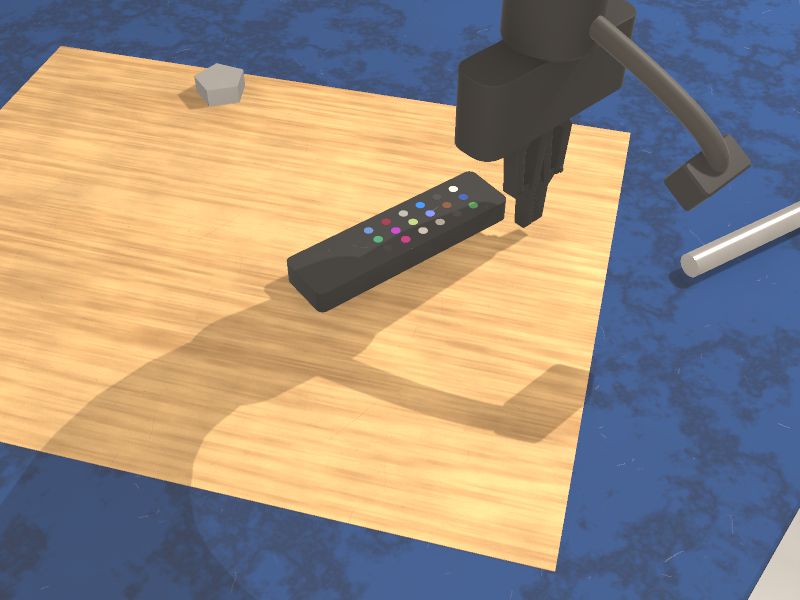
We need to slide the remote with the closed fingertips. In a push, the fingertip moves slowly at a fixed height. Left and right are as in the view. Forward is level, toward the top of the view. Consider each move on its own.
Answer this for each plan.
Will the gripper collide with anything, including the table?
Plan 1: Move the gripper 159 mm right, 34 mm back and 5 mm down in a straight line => Yes.
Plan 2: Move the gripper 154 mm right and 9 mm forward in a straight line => No.
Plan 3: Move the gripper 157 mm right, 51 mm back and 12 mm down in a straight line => Yes.
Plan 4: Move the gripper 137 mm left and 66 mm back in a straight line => Yes.
